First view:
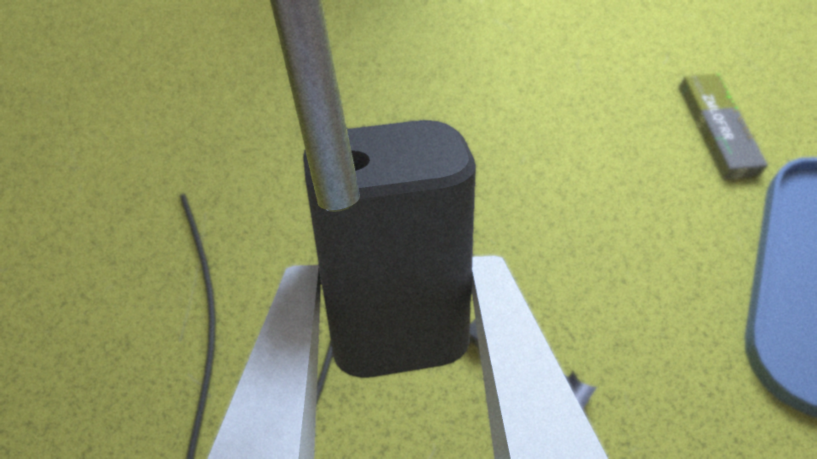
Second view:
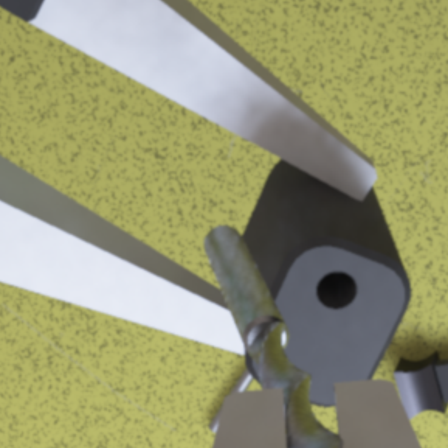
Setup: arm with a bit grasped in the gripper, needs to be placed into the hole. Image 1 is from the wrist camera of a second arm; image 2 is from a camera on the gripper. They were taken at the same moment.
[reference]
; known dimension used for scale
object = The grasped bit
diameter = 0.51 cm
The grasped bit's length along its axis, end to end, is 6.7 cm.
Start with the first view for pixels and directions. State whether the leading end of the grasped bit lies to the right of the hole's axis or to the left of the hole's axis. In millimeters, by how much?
left, 2.0 mm
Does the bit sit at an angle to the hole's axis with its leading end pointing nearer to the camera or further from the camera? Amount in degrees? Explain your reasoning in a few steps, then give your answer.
Leading end at (339, 202)
20 mm back along its center line: (303, 35)
If it were straight, that would be at (319, 40)
The difference has a component of 8.9 px further from the camera
At about 3.75 px/mm, that's 8.9 / 3.75 = 2.4 mm
Its tail end leans asin(2.4 / 20) = 7° that way, so its leading end points nearer to the camera
=> nearer, 7 degrees
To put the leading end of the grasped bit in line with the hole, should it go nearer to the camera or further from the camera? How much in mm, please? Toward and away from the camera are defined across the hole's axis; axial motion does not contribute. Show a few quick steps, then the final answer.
The first view: leading end at (339, 202), hole at (350, 160)
The second view: leading end at (222, 242), hole at (336, 290)
Let g be the gap along the axis, d the offset away from the first view's camera, and s the offset to the right in the first view
s ≈ -2.0 mm
In the first view it looks -4.8 mm out along the axis: 0.85 g + 0.53 d + 0.01 s = -4.8
In the second view it looks -12.8 mm across the axis (right is positive): 0.78 d - 0.63 s = -12.8
Solving: g = 5.6 mm, d = -18.0 mm
=> further, 18.0 mm
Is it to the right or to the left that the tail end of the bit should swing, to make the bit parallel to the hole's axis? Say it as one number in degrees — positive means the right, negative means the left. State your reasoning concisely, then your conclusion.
Leading end at (339, 202)
20 mm back along its center line: (303, 35)
If it were straight, that would be at (319, 40)
The difference has a component of 16.4 px to the left
At about 9.94 px/mm, that's 16.4 / 9.94 = 1.6 mm
Its tail end leans asin(1.6 / 20) = 5° that way, so its leading end points to the right
=> 5
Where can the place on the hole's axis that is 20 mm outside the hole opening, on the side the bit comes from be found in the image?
(336, 27)
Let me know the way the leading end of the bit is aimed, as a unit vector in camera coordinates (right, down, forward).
[0.13, 0.84, 0.53]
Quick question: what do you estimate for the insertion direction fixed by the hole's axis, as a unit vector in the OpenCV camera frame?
[0.03, 0.79, 0.62]
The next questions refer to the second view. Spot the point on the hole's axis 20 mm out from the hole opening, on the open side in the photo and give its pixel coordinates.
(353, 357)
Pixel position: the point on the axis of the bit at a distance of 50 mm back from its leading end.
(308, 430)
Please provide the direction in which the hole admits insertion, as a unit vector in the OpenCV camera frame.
[-0.09, -0.43, 0.90]
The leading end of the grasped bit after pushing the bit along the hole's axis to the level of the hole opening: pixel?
(222, 226)
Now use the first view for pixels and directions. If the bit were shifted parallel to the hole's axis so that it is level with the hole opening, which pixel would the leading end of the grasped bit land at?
(344, 239)
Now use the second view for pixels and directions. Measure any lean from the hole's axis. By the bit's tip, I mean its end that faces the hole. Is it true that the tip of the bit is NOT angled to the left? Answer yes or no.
no
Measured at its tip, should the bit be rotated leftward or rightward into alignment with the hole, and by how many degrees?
Rightward, 8°
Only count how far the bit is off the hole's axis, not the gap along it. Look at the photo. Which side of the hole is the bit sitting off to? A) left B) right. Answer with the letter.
A
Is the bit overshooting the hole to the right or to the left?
left
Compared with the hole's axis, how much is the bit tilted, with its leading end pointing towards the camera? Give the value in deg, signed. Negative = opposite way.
0
